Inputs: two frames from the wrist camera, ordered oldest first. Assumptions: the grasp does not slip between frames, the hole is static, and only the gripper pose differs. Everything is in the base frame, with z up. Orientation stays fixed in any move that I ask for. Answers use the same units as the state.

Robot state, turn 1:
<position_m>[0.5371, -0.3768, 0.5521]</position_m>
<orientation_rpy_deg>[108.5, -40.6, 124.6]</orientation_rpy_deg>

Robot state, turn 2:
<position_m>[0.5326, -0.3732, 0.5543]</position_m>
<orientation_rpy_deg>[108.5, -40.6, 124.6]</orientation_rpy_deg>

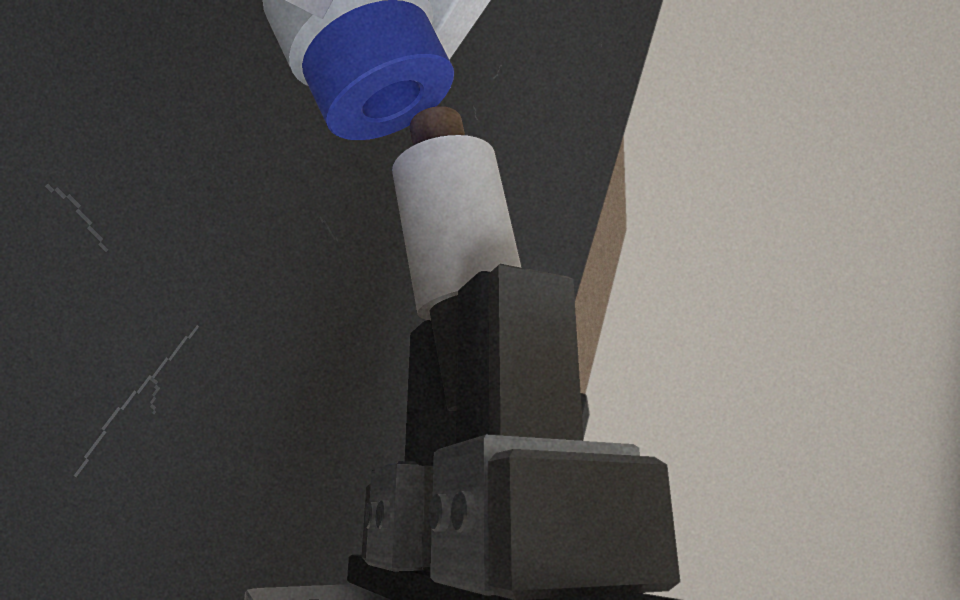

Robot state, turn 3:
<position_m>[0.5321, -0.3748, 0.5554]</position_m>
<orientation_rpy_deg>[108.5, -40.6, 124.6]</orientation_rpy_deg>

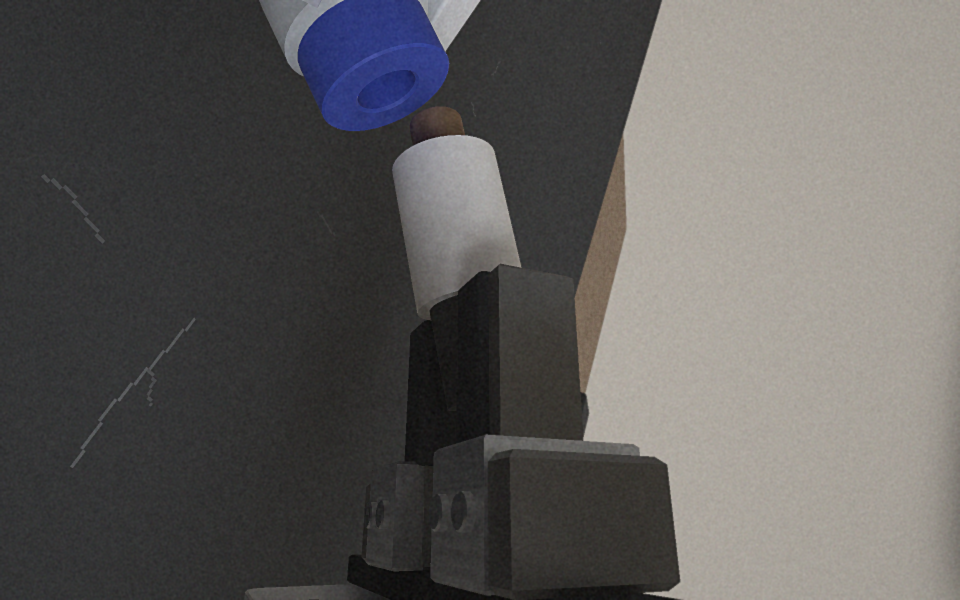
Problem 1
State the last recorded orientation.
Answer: [108.5, -40.6, 124.6]

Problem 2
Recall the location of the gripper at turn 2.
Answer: [0.5326, -0.3732, 0.5543]

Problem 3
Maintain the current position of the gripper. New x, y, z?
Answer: [0.5321, -0.3748, 0.5554]
